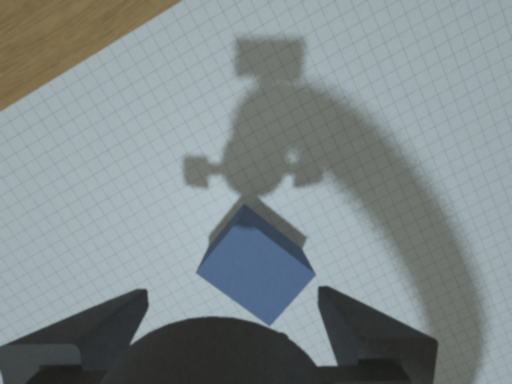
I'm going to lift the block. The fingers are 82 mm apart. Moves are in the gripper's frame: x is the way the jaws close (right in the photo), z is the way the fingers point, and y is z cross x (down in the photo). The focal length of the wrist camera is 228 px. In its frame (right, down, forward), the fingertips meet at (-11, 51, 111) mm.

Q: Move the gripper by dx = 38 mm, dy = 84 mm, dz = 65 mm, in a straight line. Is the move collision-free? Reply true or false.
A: true

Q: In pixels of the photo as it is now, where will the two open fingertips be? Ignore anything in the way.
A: (238, 342) and (338, 340)

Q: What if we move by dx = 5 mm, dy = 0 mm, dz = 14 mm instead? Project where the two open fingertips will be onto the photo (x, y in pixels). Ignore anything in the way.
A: (170, 282) and (320, 279)

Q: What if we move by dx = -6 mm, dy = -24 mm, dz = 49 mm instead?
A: (169, 221) and (289, 220)

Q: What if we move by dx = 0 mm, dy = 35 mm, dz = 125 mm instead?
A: (204, 255) and (283, 254)

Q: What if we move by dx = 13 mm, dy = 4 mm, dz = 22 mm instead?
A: (188, 280) and (328, 278)

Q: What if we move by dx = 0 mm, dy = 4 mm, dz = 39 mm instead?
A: (176, 267) and (300, 266)

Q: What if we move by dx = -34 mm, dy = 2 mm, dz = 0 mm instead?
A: (77, 303) and (247, 300)

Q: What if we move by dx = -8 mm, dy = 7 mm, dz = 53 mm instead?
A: (170, 262) and (285, 261)
